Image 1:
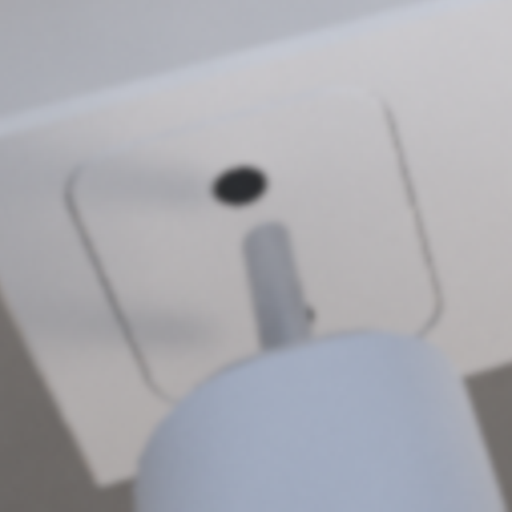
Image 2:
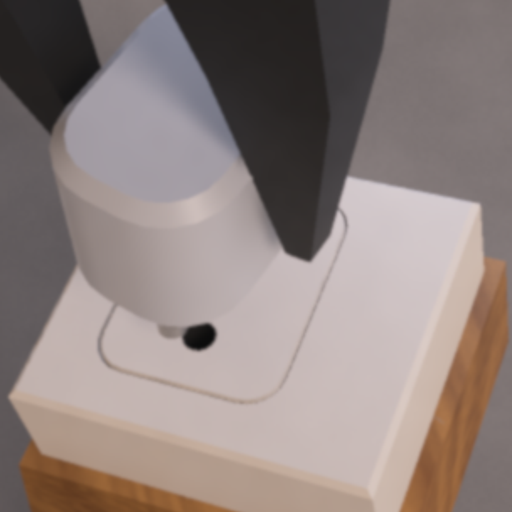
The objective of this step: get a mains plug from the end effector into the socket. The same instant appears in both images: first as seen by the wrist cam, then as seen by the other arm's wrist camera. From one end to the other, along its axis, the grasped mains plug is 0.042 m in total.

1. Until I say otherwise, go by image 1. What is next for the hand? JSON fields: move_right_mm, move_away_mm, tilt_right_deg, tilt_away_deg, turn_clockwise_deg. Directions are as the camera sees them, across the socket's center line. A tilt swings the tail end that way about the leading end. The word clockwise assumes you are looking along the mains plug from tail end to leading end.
{"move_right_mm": 0.0, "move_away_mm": -2.3, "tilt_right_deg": -6, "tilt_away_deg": 2, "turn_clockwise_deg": -12}
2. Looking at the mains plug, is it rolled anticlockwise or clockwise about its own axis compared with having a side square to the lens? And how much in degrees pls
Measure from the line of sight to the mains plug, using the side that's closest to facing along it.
5.9° clockwise
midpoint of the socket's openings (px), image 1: (265, 255)
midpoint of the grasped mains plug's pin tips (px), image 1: (268, 313)
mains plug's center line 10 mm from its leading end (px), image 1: (289, 419)
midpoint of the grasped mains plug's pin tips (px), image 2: (209, 279)
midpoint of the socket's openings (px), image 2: (223, 283)
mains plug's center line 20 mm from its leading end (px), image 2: (199, 198)
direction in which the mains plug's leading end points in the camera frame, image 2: [0.06, 0.55, 0.84]
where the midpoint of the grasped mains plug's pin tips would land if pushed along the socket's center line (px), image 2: (214, 294)
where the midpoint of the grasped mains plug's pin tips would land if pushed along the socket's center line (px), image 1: (265, 272)
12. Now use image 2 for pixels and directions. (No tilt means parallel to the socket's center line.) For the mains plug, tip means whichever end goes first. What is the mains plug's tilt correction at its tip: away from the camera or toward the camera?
The tip needs 3.3° toward the camera.
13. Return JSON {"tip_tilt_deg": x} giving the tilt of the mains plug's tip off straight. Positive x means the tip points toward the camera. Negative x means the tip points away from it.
{"tip_tilt_deg": -3.3}
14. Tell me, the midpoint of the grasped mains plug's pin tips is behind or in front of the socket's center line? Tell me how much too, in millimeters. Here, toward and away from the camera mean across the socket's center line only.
2 mm in front
